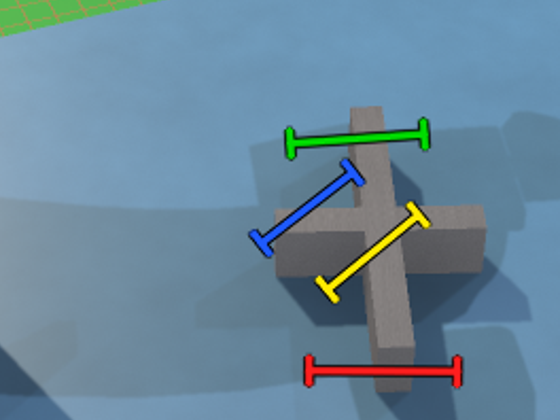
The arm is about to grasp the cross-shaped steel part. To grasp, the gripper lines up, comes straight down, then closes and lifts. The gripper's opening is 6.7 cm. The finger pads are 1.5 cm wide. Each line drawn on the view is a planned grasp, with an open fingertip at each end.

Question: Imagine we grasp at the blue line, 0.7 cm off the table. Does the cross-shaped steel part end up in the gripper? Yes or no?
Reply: No
